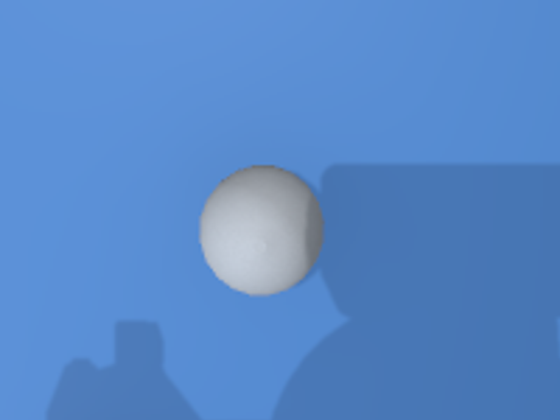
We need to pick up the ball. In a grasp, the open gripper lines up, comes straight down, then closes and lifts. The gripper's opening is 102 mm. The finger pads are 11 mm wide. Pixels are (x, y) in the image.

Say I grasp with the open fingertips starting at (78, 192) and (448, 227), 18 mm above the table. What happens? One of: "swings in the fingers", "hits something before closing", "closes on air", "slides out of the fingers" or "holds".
holds
